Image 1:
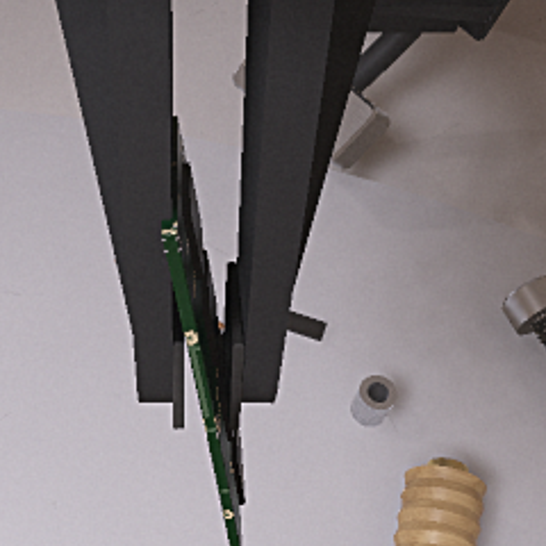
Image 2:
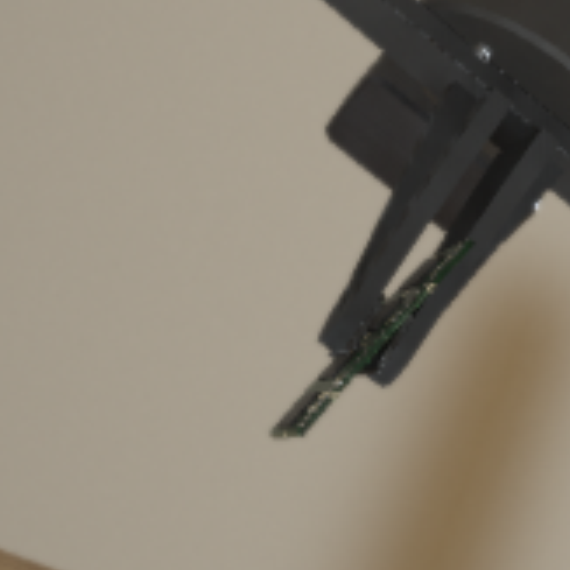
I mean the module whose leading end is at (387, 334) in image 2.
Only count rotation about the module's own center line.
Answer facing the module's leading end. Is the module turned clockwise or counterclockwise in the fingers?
clockwise

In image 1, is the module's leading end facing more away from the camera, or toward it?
away

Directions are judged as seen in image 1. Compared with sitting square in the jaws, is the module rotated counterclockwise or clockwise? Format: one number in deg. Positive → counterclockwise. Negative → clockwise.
10
